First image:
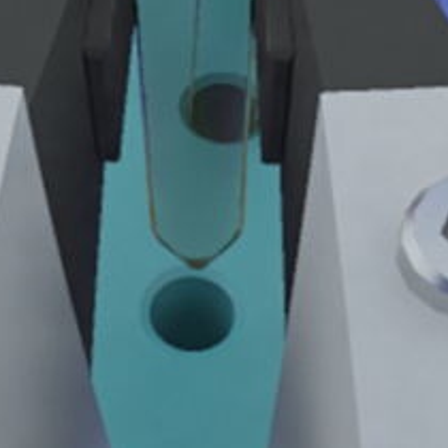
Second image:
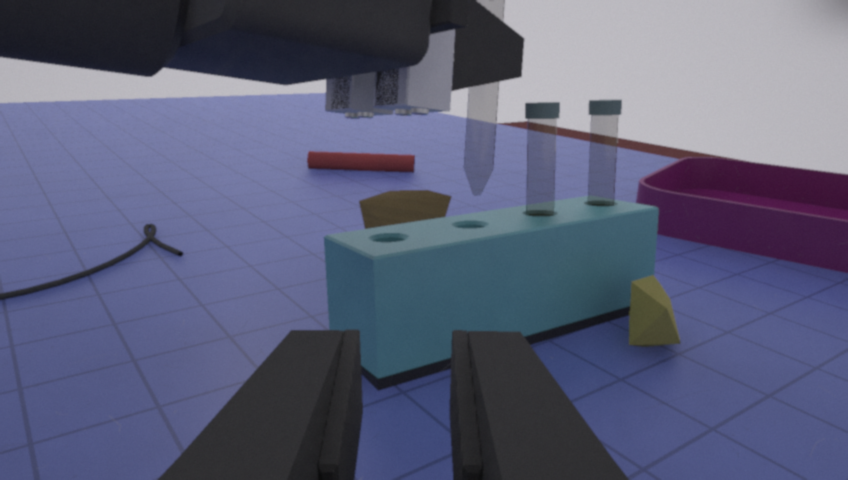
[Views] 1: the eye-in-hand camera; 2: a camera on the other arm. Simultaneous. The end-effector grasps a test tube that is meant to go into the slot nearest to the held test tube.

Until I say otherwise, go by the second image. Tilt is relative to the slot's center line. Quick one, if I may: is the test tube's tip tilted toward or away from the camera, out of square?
Toward

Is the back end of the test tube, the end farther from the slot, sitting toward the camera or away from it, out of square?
Away from it

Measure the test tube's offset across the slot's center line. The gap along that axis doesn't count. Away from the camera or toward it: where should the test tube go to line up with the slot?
Toward it

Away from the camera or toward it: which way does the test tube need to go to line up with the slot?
toward

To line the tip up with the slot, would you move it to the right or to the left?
Left

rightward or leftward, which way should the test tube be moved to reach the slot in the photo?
leftward
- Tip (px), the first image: [197, 261]
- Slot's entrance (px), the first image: [192, 310]
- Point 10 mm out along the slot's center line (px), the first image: [195, 285]
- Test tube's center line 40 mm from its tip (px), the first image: [194, 41]
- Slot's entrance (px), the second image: [470, 224]
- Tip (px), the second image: [476, 195]
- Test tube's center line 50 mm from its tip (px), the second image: [485, 56]
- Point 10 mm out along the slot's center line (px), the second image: [470, 197]
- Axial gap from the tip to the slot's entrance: 10.5 mm
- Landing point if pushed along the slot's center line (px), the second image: [476, 223]
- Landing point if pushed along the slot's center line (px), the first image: [194, 289]
